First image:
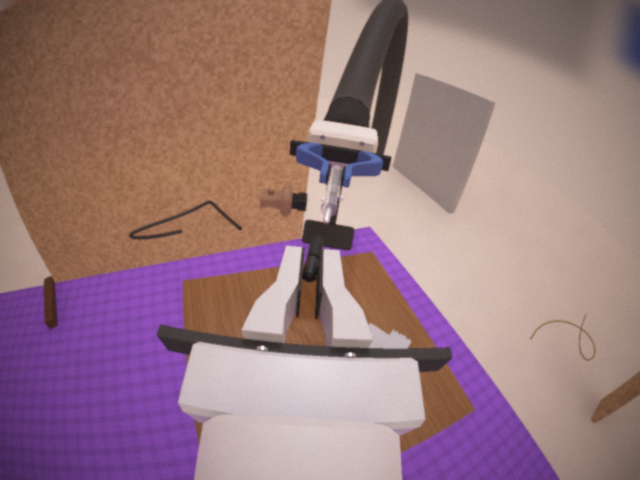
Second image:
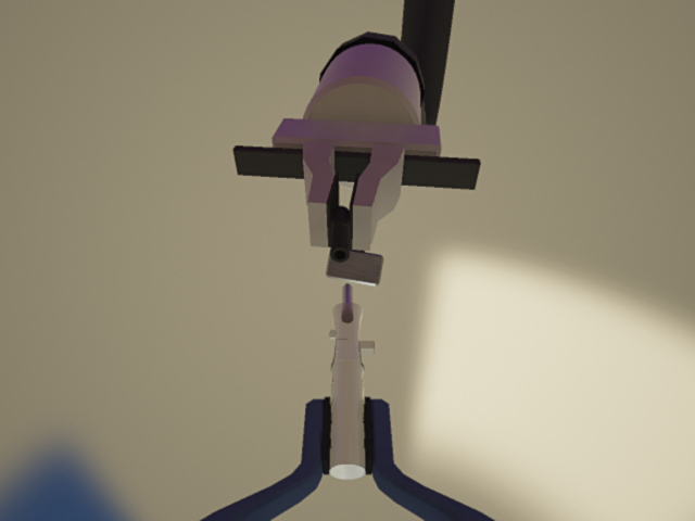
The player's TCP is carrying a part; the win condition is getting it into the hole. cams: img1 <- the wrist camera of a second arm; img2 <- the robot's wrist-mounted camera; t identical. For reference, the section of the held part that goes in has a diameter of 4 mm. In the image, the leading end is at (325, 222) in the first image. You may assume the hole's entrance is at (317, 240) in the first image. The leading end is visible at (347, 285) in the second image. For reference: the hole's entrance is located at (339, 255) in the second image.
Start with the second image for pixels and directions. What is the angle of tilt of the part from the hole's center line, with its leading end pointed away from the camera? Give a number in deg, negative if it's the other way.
0
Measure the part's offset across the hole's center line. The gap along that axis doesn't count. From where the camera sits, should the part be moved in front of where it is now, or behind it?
in front
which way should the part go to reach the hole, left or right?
left
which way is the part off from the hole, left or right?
right
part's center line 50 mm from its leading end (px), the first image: (334, 181)
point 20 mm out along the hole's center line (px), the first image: (322, 219)
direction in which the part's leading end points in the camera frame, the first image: [-0.15, 0.66, -0.73]
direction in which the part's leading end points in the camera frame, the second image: [0.00, -0.65, 0.76]
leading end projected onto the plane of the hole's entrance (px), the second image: (347, 266)
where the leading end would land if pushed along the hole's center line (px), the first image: (323, 234)
